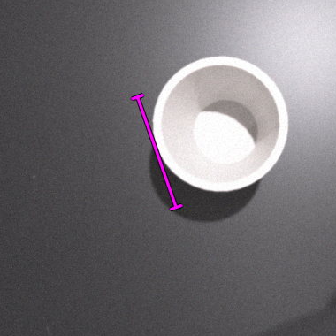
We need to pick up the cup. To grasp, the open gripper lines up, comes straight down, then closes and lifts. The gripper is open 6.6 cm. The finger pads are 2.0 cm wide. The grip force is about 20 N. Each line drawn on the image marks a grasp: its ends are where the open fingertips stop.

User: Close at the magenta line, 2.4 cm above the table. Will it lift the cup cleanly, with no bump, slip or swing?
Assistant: No.
